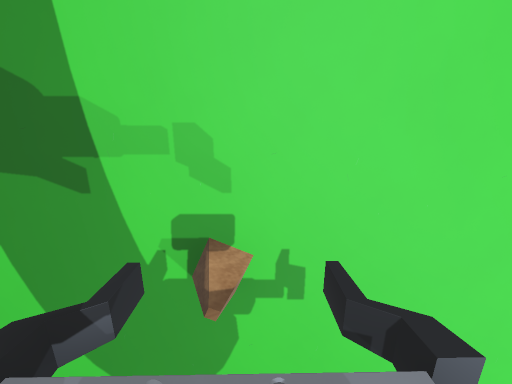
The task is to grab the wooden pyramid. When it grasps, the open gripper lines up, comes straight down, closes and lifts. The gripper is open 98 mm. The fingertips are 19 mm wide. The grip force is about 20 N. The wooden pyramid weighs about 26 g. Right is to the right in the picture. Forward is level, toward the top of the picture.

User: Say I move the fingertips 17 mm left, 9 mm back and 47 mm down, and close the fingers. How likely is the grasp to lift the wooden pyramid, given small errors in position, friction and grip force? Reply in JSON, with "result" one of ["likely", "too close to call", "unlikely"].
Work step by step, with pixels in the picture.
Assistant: Open fingertips: [149, 249] and [282, 248]
Their height above the table: 32 mm
Way in: clear.
Between the pads: nothing. They close 10 mm to the side of it.
Answer: {"result": "unlikely"}
